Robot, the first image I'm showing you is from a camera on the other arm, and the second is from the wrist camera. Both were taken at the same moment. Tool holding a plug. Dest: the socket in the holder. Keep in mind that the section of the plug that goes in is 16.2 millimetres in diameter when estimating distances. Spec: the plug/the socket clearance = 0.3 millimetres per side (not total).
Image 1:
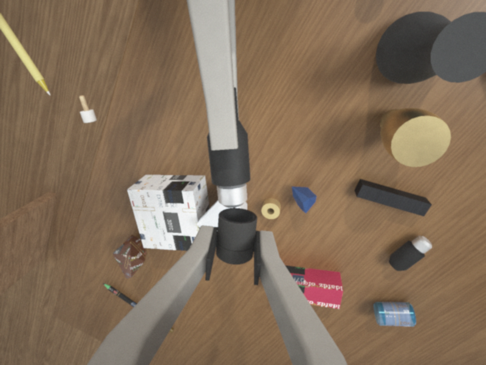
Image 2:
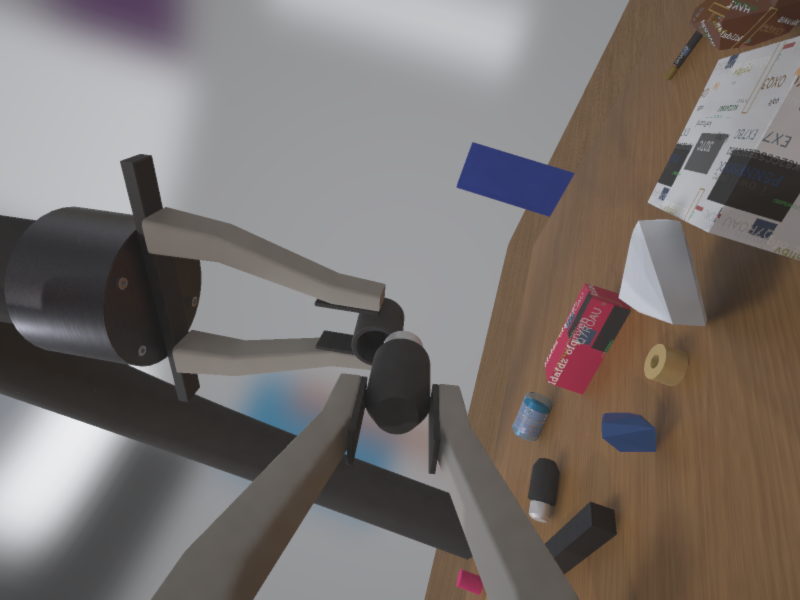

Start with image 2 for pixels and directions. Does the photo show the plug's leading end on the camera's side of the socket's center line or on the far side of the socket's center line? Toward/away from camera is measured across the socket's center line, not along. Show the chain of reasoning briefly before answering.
Image 2: tip at (403, 346), socket at (376, 347)
Image 1: tip at (233, 203), socket at (238, 215)
Let g be the gap along the axis, d the offset away from image 2's camera, and s the offset to the right in image 2
s ≈ 10.9 mm
In image 2 it looks -2.3 mm out along the axis: 0.62 g + 0.79 d - 0.04 s = -2.3
In image 1 it looks 6.1 mm out along the axis: 0.91 g - 0.02 d + 0.41 s = 6.1
Solving: g = 1.7 mm, d = -3.7 mm
Final answer: camera's side
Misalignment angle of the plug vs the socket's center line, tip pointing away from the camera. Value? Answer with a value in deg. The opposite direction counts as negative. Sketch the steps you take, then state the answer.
Tip at (403, 346)
30 mm back along its center line: (399, 387)
If it were straight, that would be at (398, 398)
The difference has a component of 10.3 px towards the camera
At about 2.17 px/mm, that's 10.3 / 2.17 = 4.7 mm
Its back end leans asin(4.7 / 30) = 9° that way, so its tip points away from the camera
Final answer: 9
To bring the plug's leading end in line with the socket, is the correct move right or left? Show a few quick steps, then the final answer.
Tip at (403, 346), socket at (376, 347)
Gap along the axis ≈ 1.8 mm
Pushed straight in, it lands at (403, 343)
Its miss has a component of 26.7 px right
Scale that way ≈ 2.45 px/mm
Offset = 26.7 / 2.45 = 10.9 mm
Final answer: left
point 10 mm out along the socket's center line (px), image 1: (239, 197)
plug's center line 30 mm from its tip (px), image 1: (228, 151)
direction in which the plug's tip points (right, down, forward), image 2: [0.06, -0.38, 0.92]
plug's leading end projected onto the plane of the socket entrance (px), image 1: (232, 206)
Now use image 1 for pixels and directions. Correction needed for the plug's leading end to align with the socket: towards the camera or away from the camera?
towards
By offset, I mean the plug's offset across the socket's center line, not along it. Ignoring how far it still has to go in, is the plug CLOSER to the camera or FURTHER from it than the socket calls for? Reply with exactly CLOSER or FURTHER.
FURTHER
